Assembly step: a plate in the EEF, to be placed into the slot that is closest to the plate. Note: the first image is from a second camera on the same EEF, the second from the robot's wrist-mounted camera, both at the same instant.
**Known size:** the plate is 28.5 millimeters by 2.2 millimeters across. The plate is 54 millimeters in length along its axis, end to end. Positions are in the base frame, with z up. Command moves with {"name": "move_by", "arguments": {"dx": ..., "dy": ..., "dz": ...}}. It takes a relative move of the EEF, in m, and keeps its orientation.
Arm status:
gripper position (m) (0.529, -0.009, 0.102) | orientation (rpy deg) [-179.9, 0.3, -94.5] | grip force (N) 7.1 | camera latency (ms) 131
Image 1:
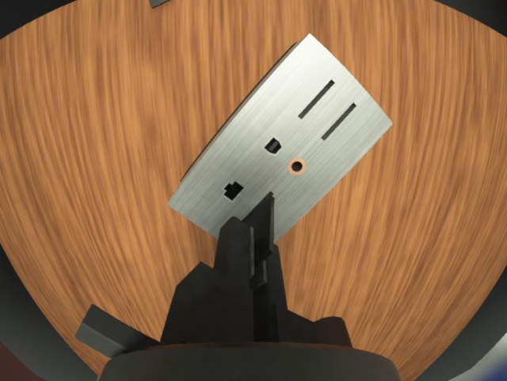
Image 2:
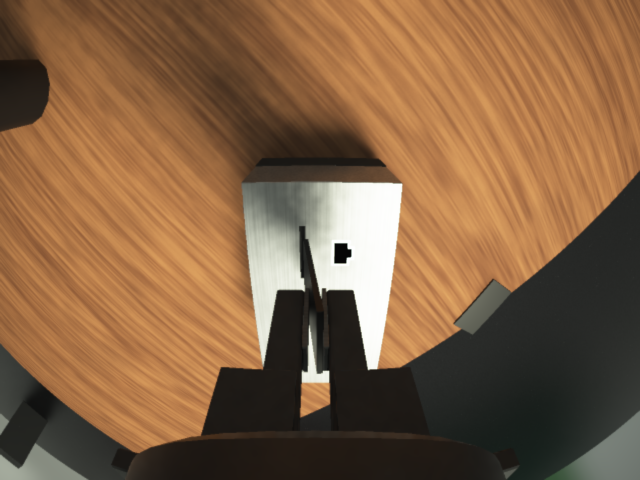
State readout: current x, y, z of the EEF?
(0.529, -0.009, 0.102)

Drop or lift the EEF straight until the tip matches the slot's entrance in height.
{"name": "move_by", "arguments": {"dx": 0.000, "dy": 0.000, "dz": -0.010}}
